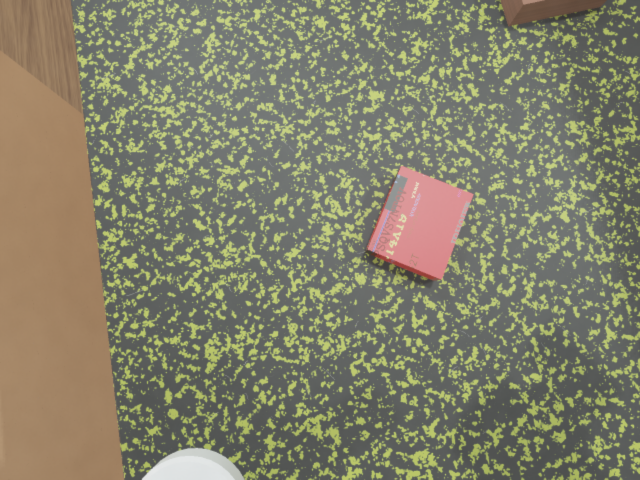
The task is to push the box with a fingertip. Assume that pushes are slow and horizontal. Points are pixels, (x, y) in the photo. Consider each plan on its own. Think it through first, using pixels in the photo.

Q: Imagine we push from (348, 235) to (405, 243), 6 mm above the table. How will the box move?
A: Center of mass: (417, 224)
Looking along the push, its line passes 16 mm right of the center of mass.
Pushing on the right turns it counterclockwise.
Answer: It slides, and turns counterclockwise by about 35° (seen from above).

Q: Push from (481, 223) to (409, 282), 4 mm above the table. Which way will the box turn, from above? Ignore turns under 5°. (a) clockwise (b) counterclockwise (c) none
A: Center of mass: (417, 224)
Looking along the push, its line passes 33 mm left of the center of mass.
Pushing on the left turns it clockwise.
Answer: a

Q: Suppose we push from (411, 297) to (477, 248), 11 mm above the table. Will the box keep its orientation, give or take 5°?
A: Center of mass: (417, 224)
Looking along the push, its line passes 45 mm right of the center of mass.
Pushing on the right turns it counterclockwise.
Answer: No.

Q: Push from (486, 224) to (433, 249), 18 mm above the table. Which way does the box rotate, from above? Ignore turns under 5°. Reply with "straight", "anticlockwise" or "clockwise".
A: Center of mass: (417, 224)
Looking along the push, its line passes 24 mm left of the center of mass.
Pushing on the left turns it clockwise.
Answer: clockwise

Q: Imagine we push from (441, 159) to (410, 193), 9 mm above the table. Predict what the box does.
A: Center of mass: (417, 224)
Looking along the push, its line passes 21 mm right of the center of mass.
Pushing on the right turns it counterclockwise.
Answer: It slides, and turns counterclockwise by about 10° (seen from above).
